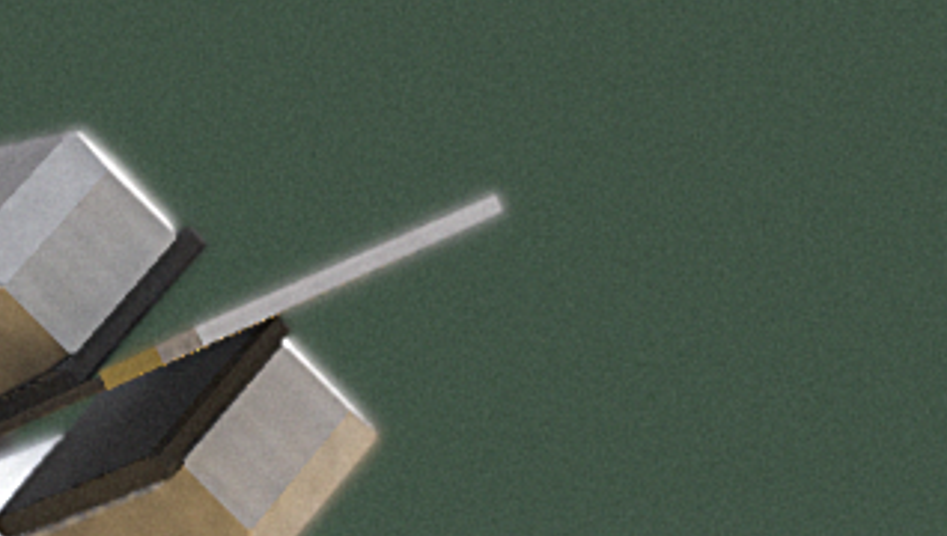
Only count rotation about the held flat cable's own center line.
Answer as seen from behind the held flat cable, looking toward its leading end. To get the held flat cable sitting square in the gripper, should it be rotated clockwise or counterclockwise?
Clockwise
